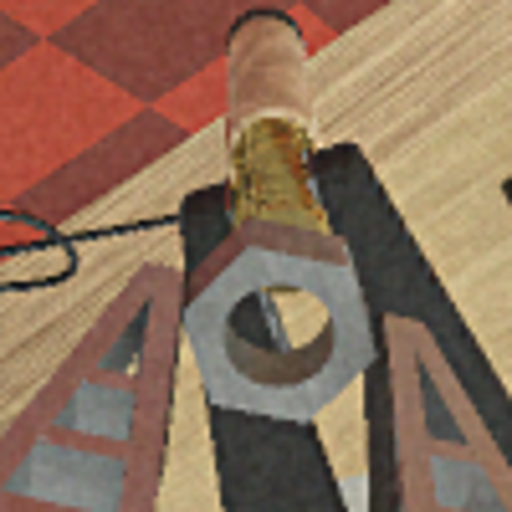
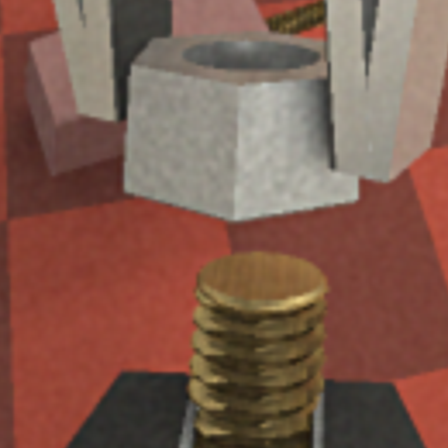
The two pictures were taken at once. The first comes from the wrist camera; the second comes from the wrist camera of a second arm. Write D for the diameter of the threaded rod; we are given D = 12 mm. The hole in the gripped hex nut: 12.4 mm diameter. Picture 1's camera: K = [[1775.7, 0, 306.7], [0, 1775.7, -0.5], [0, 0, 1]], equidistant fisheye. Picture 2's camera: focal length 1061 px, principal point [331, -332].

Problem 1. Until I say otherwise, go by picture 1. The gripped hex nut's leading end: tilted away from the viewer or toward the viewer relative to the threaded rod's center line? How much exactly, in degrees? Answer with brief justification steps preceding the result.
Leading end at [277, 302]
10 mm back along its center line: [279, 336]
If it were straight, that would be at [279, 333]
The difference has a component of 3.0 px away from the viewer
At about 8.46 px/mm, that's 3.0 / 8.46 = 0.4 mm
Its back end leans asin(0.4 / 10) = 2° that way, so its leading end points toward the viewer
So: 2° toward

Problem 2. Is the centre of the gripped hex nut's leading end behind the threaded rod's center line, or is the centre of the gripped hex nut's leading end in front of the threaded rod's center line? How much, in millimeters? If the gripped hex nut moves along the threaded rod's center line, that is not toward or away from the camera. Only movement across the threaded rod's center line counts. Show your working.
Picture 1: leading end at [277, 302], threaded rod at [282, 250]
Picture 2: leading end at [246, 177], threaded rod at [262, 275]
Let g be the gap along the axis, d the offset away from picture 1's camera, and s the offset to the right in picture 1
s ≈ -1.1 mm
In picture 1 it looks 5.9 mm out along the axis: 0.32 g + 0.95 d + 0.01 s = 5.9
In picture 2 it looks 7.3 mm out along the axis: 0.94 g - 0.33 d - 0.09 s = 7.3
Solving: g = 8.8 mm, d = 3.3 mm
So: 3.3 mm behind

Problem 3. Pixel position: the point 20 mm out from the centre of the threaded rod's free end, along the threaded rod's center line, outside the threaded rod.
[287, 308]

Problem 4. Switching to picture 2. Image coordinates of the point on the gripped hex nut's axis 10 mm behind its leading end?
[251, 57]

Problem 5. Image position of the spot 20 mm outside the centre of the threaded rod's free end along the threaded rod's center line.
[275, 38]

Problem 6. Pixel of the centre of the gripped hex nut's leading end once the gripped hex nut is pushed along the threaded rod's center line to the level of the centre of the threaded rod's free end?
[239, 287]

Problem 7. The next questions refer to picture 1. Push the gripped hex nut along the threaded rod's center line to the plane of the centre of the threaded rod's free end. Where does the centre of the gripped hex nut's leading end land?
[275, 277]

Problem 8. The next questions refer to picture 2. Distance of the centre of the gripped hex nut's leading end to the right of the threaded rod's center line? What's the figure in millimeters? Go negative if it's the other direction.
-1.9

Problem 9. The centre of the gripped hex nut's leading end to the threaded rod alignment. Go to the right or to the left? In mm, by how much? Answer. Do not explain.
1.9 mm right

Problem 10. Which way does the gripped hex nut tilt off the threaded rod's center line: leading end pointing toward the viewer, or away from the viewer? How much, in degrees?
2° away

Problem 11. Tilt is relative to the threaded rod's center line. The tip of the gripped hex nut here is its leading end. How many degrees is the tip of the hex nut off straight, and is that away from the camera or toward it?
2°, away from the camera
